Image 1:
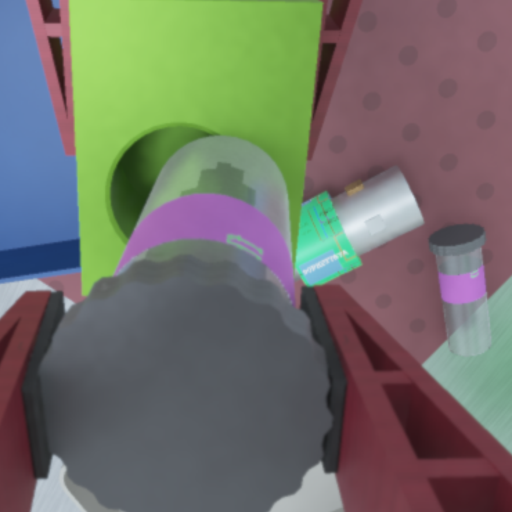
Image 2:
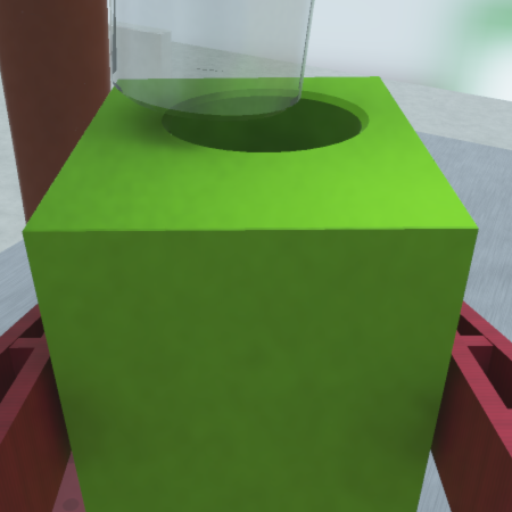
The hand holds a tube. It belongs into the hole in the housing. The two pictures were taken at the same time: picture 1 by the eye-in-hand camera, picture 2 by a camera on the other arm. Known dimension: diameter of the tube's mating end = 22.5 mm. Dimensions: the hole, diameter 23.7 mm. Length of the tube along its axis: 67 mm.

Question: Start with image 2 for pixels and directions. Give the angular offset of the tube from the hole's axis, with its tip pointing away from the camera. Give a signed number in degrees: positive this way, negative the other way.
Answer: 1
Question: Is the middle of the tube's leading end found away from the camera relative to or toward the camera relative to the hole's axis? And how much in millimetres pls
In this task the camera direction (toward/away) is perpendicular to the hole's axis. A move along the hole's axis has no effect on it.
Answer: toward, 0.2 mm
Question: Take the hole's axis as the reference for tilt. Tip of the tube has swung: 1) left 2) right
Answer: 1
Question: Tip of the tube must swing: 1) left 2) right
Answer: 2
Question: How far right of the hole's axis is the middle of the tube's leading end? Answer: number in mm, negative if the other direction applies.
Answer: -7.0
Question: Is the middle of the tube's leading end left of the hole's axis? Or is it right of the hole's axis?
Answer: left
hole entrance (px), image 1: (178,198)
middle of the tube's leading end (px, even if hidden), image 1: (220,202)
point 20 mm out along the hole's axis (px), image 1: (179,240)
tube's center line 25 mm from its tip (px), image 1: (210,256)
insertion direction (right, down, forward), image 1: [-0.01, -0.52, 0.86]
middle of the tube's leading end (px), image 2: (207,92)
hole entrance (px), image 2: (264,116)
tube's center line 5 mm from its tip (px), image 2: (209,48)
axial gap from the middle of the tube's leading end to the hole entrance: 3.0 mm
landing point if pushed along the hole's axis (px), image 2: (208,117)
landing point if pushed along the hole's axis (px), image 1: (219,197)
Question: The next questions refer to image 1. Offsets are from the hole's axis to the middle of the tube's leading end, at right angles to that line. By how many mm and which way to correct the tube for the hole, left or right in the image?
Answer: 7.0 mm left
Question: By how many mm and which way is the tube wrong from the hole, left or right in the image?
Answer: 7.0 mm right
